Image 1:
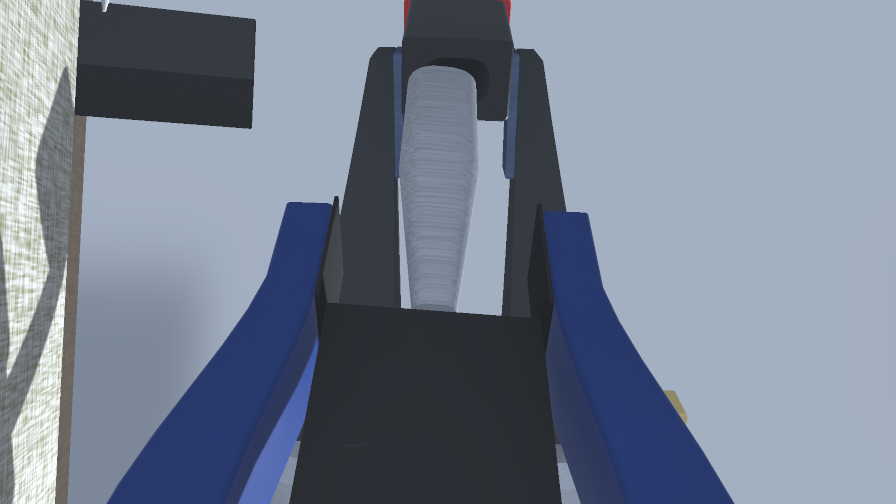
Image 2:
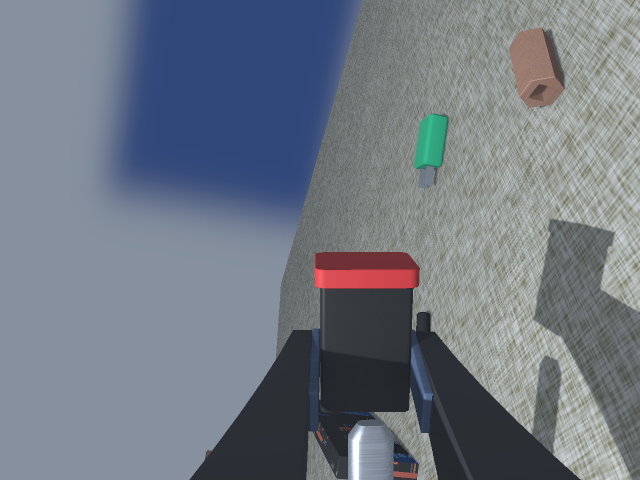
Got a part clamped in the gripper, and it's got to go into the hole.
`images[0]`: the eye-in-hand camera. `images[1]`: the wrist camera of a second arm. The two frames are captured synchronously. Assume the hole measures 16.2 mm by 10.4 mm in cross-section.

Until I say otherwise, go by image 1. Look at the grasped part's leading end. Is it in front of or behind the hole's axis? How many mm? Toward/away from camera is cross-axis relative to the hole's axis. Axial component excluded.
4.6 mm in front
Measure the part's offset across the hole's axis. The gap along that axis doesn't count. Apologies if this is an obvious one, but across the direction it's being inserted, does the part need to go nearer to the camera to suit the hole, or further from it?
further
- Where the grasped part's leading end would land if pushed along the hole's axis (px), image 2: [371, 389]
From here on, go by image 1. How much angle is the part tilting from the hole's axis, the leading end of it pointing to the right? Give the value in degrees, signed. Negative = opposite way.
0
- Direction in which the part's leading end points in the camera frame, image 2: [0.00, -1.00, -0.04]
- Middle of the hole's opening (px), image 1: [456, 80]
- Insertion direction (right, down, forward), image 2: [0.00, -0.98, -0.19]
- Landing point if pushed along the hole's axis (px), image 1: [443, 60]
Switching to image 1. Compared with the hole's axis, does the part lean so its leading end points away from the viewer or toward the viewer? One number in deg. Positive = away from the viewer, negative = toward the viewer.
-9
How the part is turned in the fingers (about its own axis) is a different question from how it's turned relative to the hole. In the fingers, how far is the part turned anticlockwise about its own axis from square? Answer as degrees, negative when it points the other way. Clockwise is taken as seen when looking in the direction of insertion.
-3
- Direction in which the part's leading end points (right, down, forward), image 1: [0.01, -0.64, 0.77]
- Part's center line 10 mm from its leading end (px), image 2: [370, 454]
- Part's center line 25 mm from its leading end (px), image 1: [440, 140]
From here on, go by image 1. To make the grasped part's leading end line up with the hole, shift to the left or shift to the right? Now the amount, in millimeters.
3.0 mm right
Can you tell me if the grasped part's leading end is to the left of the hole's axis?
Yes
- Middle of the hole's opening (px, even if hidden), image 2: [362, 396]
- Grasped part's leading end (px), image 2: [370, 422]
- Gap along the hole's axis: 11.2 mm
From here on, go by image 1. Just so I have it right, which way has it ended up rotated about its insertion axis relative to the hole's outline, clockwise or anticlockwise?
Clockwise
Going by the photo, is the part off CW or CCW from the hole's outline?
It's off 3° CW.
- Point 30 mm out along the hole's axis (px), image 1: [456, 132]
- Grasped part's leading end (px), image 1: [442, 77]
